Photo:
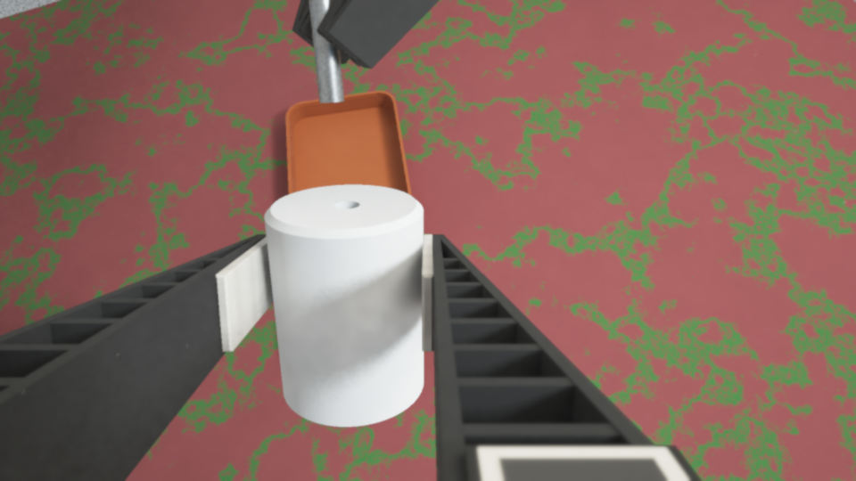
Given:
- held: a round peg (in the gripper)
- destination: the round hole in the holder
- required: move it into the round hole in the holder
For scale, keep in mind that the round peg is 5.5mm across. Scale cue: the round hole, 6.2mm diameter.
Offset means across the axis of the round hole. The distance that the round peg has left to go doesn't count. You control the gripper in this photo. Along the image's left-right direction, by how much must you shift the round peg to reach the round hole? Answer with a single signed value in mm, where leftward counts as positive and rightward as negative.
-2.2 mm
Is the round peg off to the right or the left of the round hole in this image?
The left
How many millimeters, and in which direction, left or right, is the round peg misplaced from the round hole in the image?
2.2 mm, left
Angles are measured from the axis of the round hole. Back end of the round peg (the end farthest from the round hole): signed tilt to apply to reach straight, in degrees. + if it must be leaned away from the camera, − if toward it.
-4°
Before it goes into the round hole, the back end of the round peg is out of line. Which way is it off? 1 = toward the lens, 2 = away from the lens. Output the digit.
2
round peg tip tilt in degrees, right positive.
2
